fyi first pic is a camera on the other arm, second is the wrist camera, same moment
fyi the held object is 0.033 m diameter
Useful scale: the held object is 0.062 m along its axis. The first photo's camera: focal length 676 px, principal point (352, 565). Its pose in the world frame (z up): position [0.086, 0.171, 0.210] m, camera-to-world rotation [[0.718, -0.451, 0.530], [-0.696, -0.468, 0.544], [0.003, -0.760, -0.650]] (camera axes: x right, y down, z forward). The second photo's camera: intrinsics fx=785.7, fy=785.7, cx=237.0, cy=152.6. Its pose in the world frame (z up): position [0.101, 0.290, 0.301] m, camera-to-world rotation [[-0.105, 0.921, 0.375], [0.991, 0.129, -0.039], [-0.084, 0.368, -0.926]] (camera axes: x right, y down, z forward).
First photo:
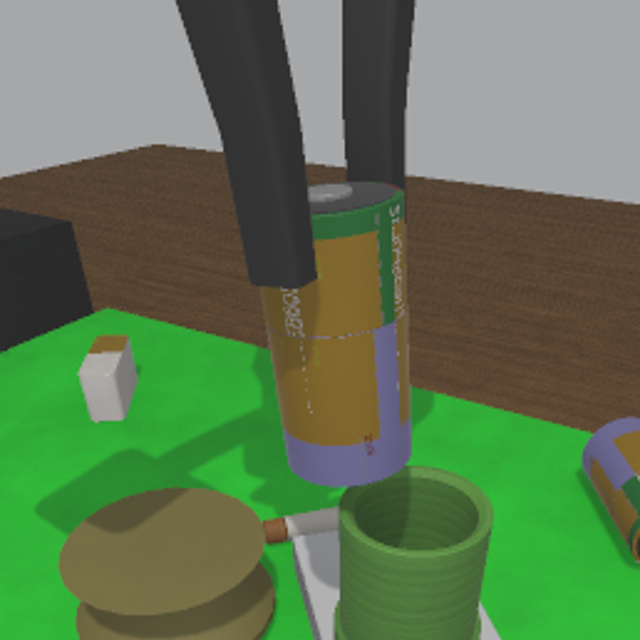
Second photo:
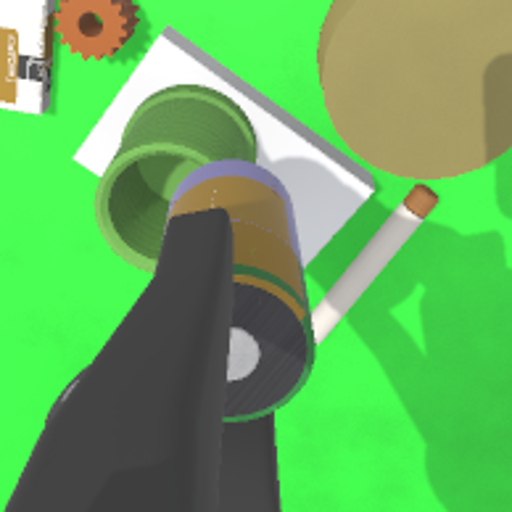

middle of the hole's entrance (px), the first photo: (415, 506)
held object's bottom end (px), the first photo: (349, 454)
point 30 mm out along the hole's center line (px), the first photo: (423, 402)
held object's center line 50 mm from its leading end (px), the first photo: (330, 253)
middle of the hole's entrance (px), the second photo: (166, 212)
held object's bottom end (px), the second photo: (231, 217)
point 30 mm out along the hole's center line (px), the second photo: (145, 266)
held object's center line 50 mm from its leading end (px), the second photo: (229, 320)
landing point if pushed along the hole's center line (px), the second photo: (234, 201)
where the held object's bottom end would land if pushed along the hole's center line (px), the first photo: (349, 486)
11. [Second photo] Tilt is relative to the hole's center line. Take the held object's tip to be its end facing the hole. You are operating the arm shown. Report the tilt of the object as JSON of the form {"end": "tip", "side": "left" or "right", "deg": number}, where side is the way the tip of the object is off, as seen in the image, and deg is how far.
{"end": "tip", "side": "left", "deg": 4}
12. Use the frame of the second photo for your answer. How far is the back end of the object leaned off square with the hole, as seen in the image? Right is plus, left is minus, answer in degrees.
4°
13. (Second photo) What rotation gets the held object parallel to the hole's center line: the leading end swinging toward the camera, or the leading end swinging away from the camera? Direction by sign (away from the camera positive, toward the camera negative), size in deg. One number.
-3
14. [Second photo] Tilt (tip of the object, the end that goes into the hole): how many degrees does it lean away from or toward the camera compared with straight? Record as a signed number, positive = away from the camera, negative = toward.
3°
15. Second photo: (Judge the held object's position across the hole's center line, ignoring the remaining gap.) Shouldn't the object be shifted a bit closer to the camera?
No
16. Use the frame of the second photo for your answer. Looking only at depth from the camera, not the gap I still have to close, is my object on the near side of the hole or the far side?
It's on the near side.
